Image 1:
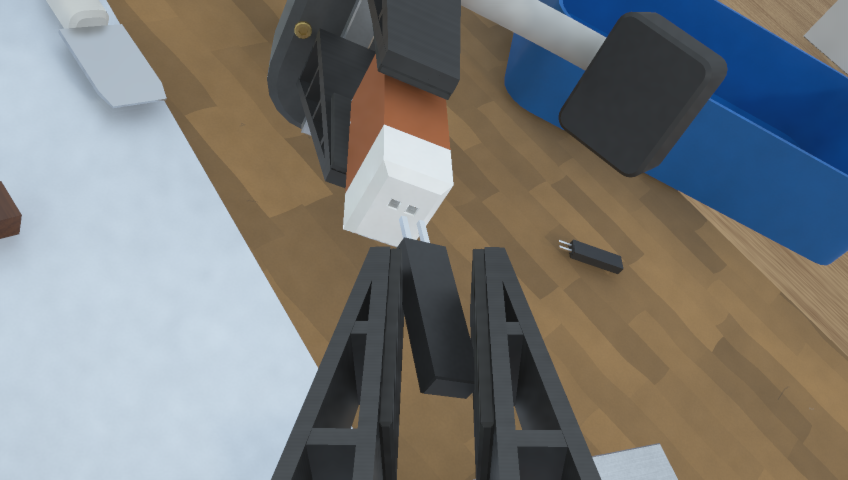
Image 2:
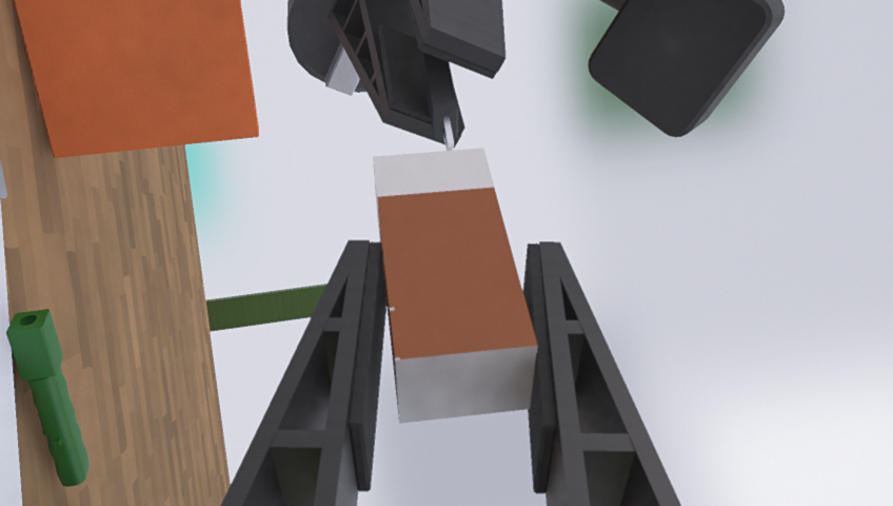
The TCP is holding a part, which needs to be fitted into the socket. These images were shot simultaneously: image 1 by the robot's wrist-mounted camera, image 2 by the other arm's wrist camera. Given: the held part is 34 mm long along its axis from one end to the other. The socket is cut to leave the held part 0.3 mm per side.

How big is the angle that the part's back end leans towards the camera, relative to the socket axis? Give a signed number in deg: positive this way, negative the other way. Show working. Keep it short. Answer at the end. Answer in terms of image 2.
Tip at (450, 152)
20 mm back along its center line: (436, 75)
If it were straight, that would be at (437, 90)
The difference has a component of 15.2 px nearer to the camera
At about 4.45 px/mm, that's 15.2 / 4.45 = 3.4 mm
Its back end leans asin(3.4 / 20) = 10° that way, so its tip points further from the camera
=> 10

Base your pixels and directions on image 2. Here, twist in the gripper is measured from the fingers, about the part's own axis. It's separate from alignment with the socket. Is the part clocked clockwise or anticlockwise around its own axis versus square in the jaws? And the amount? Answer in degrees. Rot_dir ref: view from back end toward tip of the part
clockwise, 29 deg

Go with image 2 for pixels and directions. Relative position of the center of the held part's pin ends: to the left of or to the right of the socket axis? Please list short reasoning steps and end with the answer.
Tip at (450, 152), socket at (438, 176)
Gap along the axis ≈ 6.2 mm
Pushed straight in, it lands at (455, 173)
Its miss has a component of 17.1 px to the right
Scale that way ≈ 5.82 px/mm
Offset = 17.1 / 5.82 = 2.9 mm
=> right
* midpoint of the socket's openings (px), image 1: (402, 207)
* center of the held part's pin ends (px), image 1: (411, 220)
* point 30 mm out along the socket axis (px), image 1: (404, 336)
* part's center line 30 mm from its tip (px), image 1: (446, 365)
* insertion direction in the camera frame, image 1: [-0.03, -0.69, 0.72]
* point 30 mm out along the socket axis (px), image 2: (420, 82)
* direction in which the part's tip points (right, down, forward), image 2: [0.13, 0.80, -0.59]
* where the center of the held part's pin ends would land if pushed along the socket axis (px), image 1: (411, 196)

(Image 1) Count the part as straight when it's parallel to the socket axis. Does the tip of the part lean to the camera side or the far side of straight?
It leans to the camera side, by 5°.
